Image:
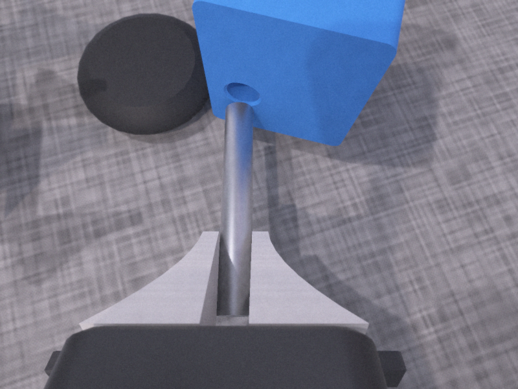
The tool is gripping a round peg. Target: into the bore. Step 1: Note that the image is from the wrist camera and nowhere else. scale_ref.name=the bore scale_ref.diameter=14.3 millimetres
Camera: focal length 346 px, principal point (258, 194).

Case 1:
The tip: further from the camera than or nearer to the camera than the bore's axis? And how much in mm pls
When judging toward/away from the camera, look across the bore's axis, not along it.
further, 10.8 mm
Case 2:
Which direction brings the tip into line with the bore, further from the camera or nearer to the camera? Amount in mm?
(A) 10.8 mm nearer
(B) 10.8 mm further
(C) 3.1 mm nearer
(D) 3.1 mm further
A
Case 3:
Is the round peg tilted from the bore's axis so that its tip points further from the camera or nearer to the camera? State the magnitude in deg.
further, 9 degrees
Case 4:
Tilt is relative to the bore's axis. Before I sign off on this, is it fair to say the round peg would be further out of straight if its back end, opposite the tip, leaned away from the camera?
No
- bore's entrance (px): (242, 94)
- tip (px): (239, 110)
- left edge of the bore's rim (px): (226, 89)
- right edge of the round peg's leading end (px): (253, 112)
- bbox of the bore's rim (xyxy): [226, 84, 258, 104]
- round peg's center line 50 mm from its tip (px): (236, 216)
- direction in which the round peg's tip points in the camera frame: [0.00, -0.93, 0.38]
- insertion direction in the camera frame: [0.25, -0.93, 0.27]
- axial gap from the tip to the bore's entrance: 1.8 mm
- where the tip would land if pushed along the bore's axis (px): (240, 107)
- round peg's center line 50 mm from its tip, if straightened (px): (207, 216)
